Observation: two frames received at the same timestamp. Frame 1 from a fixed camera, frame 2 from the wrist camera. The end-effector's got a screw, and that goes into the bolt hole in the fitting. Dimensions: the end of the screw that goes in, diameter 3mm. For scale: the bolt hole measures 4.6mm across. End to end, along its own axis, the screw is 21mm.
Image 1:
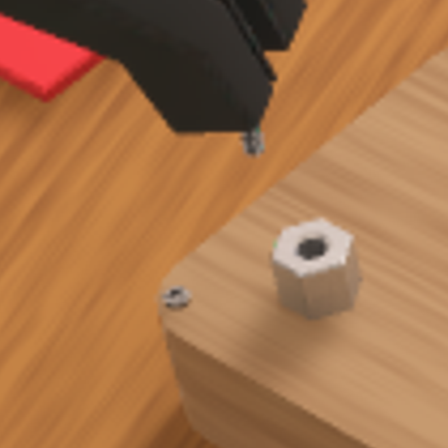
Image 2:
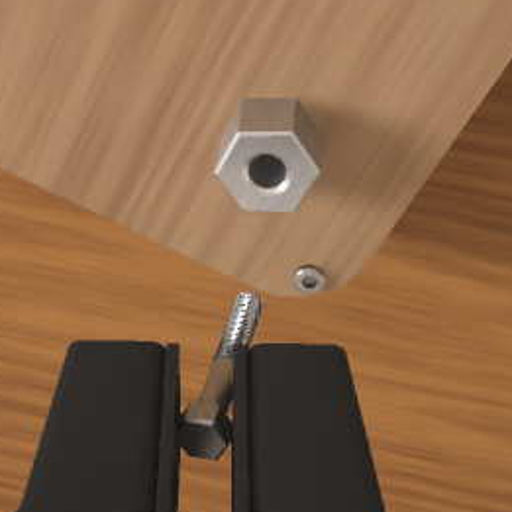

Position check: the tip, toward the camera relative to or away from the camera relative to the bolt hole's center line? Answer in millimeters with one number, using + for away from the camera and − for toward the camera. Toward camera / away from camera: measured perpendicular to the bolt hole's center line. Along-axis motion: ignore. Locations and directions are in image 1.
3
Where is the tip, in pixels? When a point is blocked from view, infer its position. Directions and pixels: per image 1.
[254, 151]
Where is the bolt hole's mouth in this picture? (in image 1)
[311, 246]
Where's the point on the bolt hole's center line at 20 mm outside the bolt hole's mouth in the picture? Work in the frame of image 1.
[288, 143]
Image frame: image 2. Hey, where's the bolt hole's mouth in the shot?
[266, 174]
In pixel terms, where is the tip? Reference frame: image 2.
[250, 302]
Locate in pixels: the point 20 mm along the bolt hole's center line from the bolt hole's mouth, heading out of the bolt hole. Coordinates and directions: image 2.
[251, 272]
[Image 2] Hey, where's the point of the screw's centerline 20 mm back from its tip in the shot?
[202, 435]
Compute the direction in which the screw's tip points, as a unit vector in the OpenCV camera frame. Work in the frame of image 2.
[0.25, -0.46, 0.85]
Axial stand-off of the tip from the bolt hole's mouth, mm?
17 mm
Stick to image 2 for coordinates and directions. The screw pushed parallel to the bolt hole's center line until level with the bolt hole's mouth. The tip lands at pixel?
[263, 214]
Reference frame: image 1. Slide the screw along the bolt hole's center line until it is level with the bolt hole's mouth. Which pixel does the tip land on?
[275, 240]
